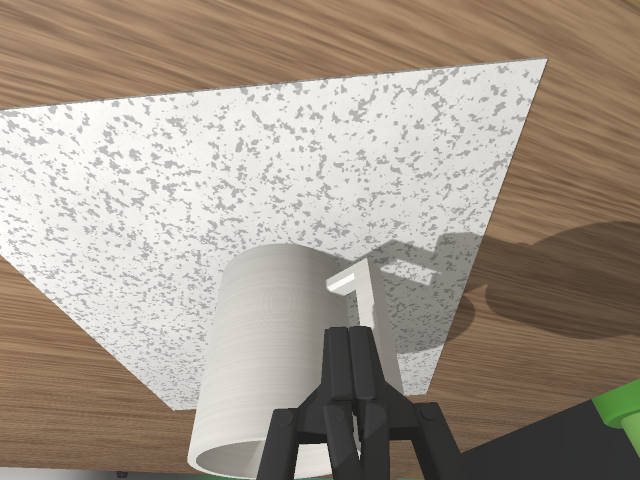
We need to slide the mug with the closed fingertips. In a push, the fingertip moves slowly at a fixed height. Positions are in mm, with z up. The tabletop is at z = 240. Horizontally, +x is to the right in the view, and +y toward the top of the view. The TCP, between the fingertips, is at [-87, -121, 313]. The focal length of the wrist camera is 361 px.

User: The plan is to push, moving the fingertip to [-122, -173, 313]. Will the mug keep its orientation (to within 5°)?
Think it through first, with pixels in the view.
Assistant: The push goes from [347, 337] to [267, 393].
In the view, it goes mostly left.
The center of mass is at [289, 343]. Projected to the push's height, it's at [288, 399].
The push's line passes above the center of mass.
Pushing left, above the center of mass, turns it counterclockwise.
Answer: No

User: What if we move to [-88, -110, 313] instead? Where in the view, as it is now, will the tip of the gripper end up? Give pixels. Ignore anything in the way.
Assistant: [345, 323]

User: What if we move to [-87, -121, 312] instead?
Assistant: [347, 335]

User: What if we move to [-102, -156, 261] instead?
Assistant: [307, 282]

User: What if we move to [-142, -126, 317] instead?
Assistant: [199, 361]

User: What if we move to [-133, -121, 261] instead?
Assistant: [240, 238]

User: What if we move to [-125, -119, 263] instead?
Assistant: [255, 239]

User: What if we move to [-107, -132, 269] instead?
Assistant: [295, 266]

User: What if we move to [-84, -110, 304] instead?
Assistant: [354, 301]
